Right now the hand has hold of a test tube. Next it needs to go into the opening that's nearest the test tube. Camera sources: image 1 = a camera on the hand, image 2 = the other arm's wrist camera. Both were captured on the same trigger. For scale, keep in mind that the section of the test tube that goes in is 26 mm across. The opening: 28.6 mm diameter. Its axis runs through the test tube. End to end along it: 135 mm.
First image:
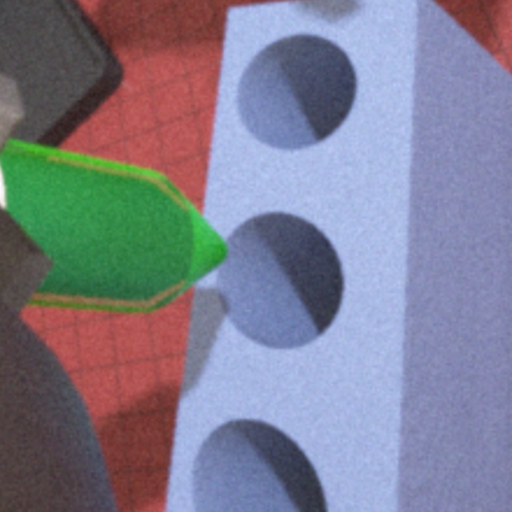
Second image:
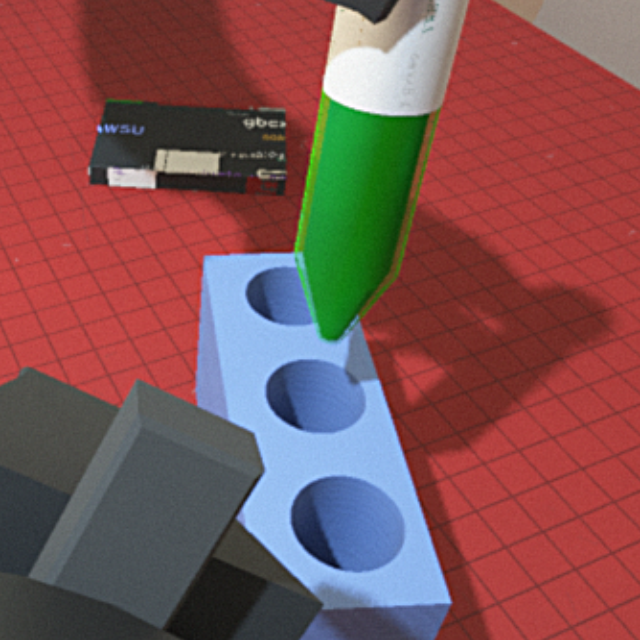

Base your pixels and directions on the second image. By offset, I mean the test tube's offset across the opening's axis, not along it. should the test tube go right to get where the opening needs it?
no

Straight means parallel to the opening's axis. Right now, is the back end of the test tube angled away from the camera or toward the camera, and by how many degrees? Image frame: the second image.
Away from the camera, 9 degrees
